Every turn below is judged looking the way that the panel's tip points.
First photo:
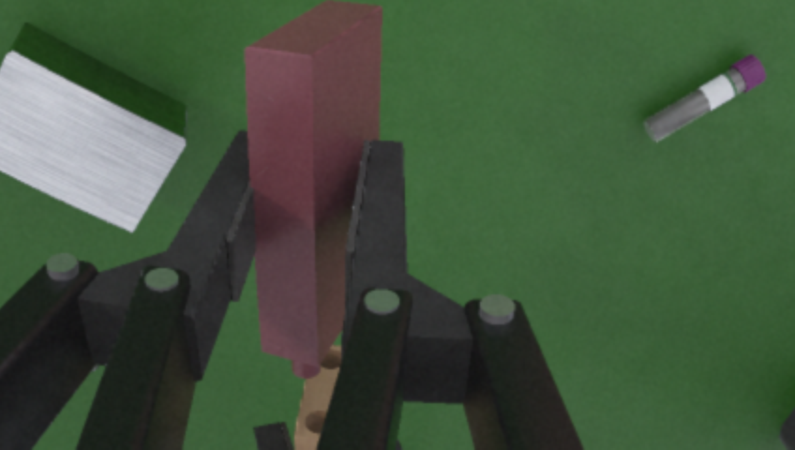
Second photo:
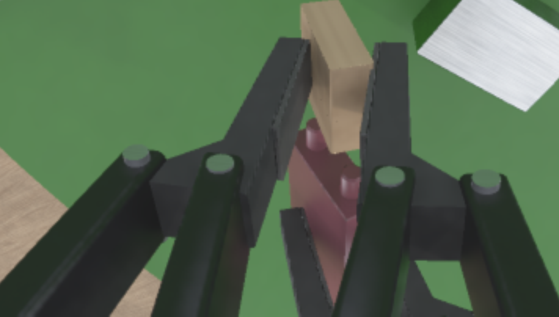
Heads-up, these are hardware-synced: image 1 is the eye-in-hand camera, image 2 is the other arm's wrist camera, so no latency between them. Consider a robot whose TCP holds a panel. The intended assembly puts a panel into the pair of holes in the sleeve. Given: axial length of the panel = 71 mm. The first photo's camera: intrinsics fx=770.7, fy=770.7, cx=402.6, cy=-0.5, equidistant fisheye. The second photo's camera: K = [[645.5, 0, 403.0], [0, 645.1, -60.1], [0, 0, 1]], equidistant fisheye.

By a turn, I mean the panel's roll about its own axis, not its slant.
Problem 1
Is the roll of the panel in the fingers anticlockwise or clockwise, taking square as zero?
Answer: Clockwise
